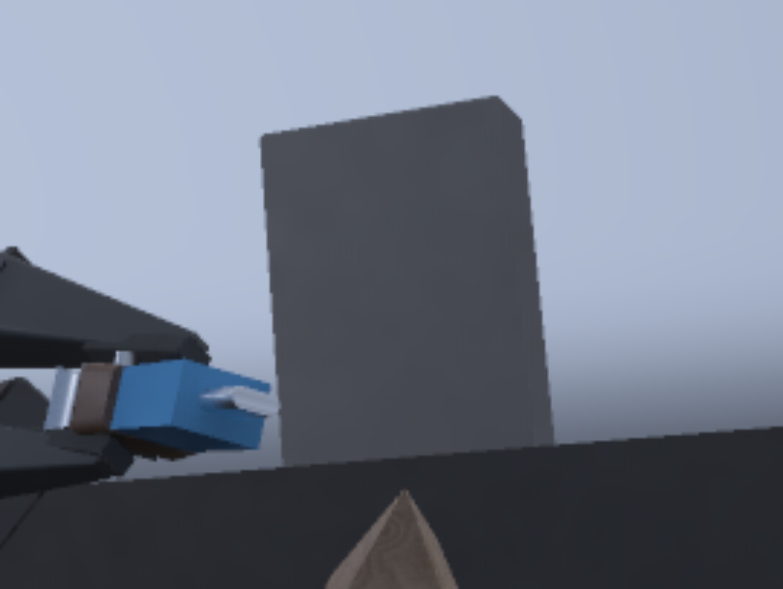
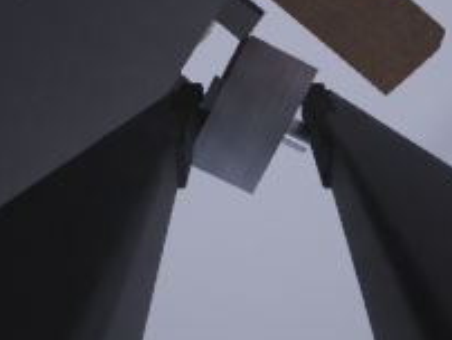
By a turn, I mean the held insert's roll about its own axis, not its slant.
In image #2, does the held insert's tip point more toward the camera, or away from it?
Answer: away
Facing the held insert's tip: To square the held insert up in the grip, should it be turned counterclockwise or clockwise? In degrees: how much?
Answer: 27 deg clockwise
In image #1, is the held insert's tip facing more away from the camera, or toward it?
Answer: toward
